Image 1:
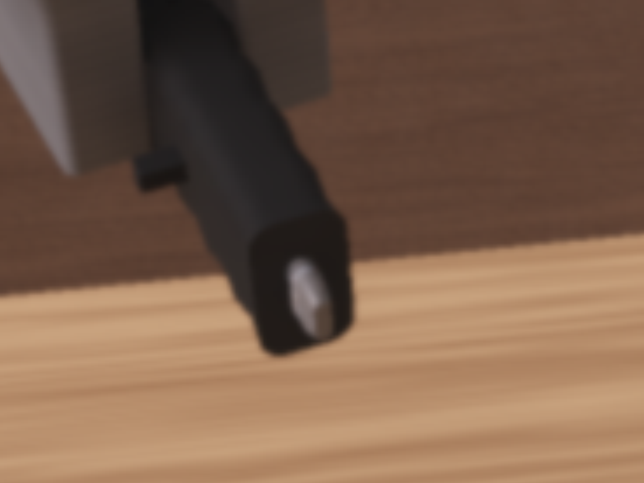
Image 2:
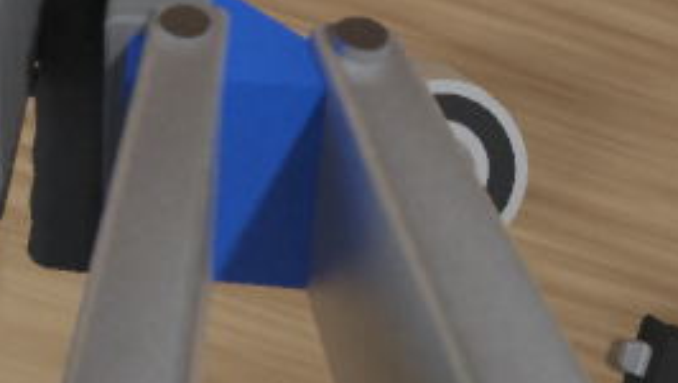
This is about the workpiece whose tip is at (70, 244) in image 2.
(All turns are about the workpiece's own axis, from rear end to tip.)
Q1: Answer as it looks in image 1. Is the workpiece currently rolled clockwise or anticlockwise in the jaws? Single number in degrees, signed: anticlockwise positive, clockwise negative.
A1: -0.1
